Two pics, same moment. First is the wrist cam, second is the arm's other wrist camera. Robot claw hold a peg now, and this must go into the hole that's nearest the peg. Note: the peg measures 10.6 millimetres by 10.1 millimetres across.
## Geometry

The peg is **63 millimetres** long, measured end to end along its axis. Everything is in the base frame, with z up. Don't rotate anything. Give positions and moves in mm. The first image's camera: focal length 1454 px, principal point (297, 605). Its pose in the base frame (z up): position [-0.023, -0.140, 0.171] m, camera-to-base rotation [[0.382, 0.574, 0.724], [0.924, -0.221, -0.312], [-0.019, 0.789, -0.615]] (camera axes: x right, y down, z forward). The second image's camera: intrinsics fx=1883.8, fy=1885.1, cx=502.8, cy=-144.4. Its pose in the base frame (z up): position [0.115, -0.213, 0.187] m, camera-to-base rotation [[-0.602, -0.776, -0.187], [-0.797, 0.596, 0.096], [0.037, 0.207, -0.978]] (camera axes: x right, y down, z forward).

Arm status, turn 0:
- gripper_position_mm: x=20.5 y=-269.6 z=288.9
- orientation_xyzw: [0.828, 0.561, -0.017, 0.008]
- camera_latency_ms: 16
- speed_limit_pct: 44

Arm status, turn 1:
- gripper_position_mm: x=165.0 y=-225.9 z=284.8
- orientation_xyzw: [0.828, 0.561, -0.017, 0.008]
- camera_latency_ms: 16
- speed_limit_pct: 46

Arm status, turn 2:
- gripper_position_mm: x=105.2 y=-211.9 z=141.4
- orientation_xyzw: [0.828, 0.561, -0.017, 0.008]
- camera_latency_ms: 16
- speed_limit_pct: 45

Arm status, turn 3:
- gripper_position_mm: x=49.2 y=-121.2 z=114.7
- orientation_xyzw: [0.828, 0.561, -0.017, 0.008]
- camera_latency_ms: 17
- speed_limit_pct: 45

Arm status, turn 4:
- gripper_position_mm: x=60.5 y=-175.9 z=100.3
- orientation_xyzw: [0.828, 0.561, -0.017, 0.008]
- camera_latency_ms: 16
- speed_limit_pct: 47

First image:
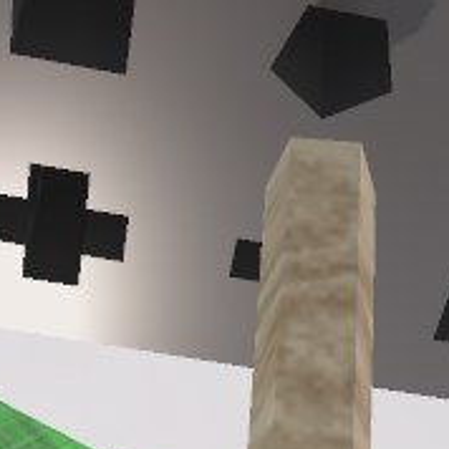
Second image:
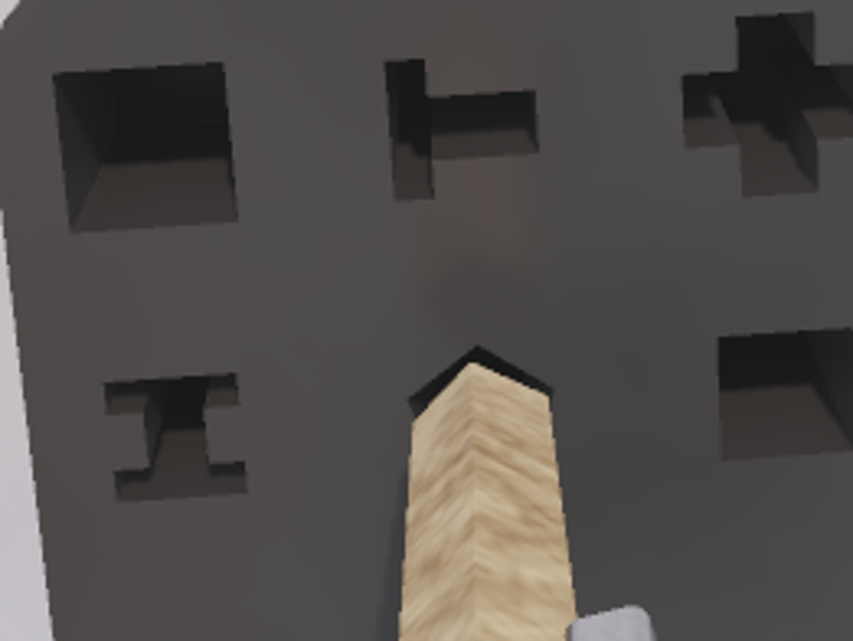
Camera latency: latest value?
16 ms
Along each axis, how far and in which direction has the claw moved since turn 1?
x=-104.5 y=50.0 z=-184.5
